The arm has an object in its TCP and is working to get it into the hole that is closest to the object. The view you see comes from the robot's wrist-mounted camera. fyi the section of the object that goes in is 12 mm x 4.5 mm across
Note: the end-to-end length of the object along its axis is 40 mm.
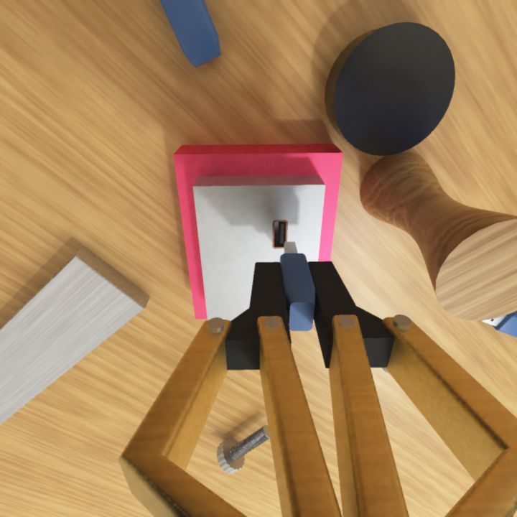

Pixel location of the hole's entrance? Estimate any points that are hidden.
[280, 234]
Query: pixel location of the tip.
[289, 254]
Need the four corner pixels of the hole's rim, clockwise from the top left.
[274, 221], [286, 221], [285, 247], [273, 247]
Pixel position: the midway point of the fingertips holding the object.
[293, 274]
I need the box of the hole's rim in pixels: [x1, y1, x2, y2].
[273, 221, 286, 247]
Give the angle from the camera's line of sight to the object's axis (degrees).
30°
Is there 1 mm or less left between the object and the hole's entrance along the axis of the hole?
no
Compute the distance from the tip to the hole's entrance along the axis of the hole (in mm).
11 mm
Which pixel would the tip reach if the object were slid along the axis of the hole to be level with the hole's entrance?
[286, 242]
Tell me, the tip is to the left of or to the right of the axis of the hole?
right
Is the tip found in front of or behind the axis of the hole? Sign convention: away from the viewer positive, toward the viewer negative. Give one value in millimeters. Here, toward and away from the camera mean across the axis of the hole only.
4
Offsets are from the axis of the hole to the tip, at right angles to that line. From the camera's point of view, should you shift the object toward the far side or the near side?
The near side
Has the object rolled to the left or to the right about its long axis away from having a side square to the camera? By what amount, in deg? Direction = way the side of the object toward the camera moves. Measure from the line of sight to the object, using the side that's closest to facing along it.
right, 12°
